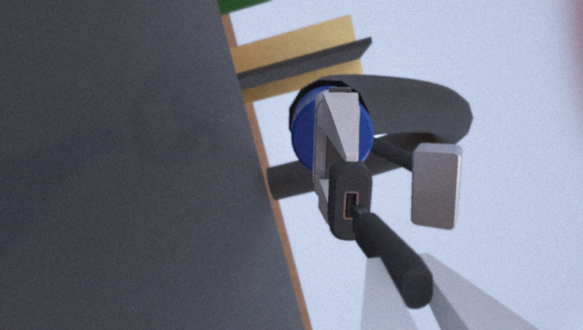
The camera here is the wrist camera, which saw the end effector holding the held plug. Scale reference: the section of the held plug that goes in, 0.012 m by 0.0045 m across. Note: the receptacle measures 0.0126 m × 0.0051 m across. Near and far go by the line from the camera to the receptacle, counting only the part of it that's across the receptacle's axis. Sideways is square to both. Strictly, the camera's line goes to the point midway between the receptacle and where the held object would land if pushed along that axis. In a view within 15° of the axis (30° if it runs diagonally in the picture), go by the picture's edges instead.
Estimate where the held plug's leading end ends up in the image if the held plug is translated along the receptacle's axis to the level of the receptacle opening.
[351, 201]

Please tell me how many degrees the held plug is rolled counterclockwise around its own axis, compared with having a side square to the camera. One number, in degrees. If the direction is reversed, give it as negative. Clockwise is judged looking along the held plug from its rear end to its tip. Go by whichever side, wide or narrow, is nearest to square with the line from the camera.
-36

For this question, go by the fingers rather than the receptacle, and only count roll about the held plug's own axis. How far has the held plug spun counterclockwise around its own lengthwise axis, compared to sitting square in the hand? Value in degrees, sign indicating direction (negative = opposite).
0

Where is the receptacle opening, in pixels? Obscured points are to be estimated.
[350, 205]

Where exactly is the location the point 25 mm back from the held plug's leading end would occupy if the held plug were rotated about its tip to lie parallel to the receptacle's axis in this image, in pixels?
[367, 248]

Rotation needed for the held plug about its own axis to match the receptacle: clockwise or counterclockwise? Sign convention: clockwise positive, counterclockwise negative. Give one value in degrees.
5

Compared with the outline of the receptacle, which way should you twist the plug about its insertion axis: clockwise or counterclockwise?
Twist it clockwise.

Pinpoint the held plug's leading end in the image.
[357, 218]

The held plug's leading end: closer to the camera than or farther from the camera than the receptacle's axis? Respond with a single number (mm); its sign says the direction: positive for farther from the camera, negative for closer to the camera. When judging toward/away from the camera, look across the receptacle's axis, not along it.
-2.1

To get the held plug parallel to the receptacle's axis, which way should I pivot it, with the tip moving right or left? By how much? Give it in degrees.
10 degrees right

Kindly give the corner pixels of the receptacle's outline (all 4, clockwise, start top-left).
[346, 192], [357, 193], [355, 218], [344, 217]
